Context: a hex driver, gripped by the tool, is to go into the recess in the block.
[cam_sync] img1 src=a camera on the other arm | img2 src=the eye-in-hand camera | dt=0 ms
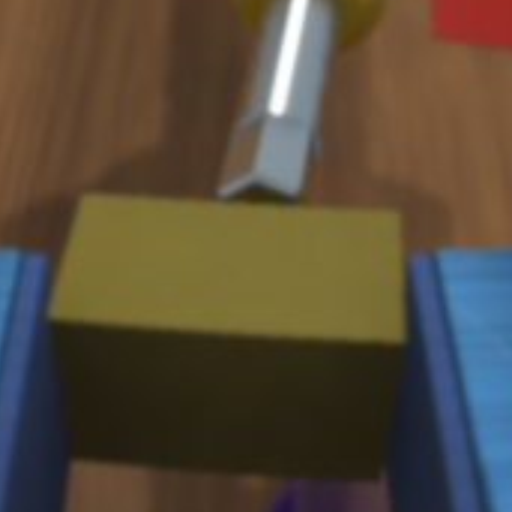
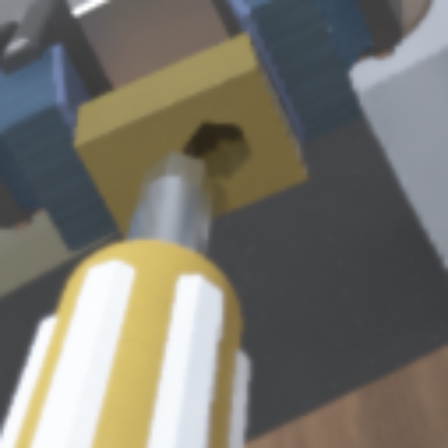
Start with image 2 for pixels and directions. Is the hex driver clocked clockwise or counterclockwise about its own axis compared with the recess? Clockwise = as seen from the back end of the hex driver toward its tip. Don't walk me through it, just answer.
Clockwise

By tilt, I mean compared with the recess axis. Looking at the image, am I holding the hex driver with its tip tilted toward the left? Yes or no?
No

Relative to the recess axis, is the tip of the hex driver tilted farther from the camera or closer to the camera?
Farther

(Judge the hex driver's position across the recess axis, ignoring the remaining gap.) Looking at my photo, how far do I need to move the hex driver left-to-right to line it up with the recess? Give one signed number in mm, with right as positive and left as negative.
+5.8 mm

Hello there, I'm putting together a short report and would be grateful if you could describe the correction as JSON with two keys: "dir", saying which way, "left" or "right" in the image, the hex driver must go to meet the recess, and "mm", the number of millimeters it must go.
{"dir": "right", "mm": 5.8}
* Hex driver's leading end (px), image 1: (261, 212)
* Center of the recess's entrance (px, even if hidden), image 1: (197, 278)
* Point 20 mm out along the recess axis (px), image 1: (217, 152)
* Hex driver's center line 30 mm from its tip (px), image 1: (297, 40)
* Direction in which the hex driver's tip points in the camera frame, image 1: [-0.17, 0.61, -0.77]
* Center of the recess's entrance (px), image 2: (217, 152)
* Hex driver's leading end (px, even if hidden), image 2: (179, 181)
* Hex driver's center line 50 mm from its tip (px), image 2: (141, 365)
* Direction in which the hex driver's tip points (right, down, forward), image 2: [0.13, -0.53, 0.84]
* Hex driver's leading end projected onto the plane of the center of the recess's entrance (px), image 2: (178, 157)
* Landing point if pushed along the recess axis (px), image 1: (255, 269)
